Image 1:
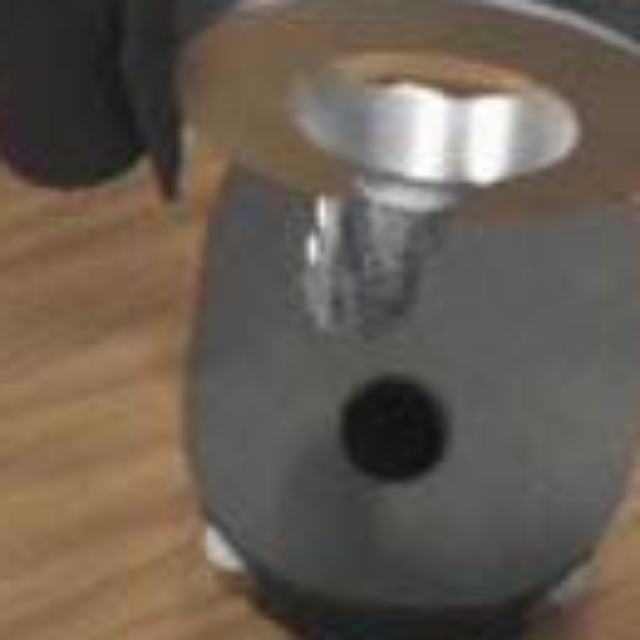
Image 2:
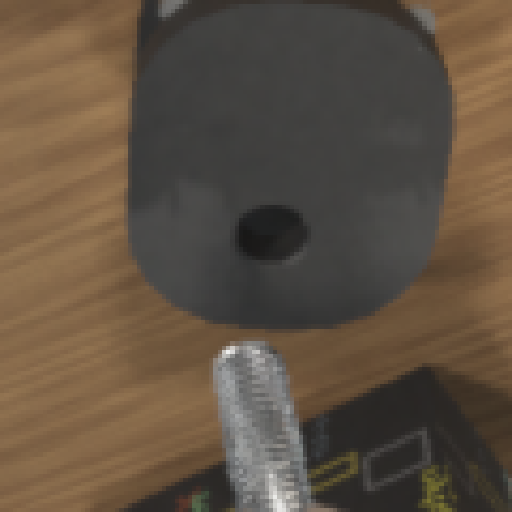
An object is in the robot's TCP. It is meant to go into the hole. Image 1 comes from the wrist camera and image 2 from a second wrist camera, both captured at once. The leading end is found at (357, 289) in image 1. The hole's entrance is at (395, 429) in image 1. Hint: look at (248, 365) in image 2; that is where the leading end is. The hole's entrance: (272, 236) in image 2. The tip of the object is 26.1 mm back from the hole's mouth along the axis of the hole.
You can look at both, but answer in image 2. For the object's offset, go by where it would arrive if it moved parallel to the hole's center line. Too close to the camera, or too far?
Too close.

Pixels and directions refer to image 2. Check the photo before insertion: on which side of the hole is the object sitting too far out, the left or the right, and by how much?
The left, 3.5 mm

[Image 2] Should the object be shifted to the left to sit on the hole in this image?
No

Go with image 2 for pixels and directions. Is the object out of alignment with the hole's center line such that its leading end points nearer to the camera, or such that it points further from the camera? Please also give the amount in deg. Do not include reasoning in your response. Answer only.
4 degrees nearer

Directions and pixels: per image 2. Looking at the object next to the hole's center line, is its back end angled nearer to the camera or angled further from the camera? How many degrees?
4 degrees further

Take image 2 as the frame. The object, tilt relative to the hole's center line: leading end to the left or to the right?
Left

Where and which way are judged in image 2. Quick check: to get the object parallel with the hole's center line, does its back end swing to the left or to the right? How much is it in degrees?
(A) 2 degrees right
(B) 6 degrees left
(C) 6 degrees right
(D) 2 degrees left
B
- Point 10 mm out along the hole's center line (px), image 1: (399, 390)
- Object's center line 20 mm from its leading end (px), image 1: (396, 186)
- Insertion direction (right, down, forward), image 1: [-0.06, 0.29, 0.96]
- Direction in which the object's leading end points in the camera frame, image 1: [-0.16, 0.22, 0.96]
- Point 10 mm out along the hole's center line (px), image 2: (275, 287)
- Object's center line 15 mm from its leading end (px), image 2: (267, 470)
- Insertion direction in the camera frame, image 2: [-0.05, -0.52, 0.85]
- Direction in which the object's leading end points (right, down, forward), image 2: [-0.16, -0.57, 0.81]
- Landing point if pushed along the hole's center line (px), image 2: (243, 224)
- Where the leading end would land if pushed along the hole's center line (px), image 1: (354, 405)

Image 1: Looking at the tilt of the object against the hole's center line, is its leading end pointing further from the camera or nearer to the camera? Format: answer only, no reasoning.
Further

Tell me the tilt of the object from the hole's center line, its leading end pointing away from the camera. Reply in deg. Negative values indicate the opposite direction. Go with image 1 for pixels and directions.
4
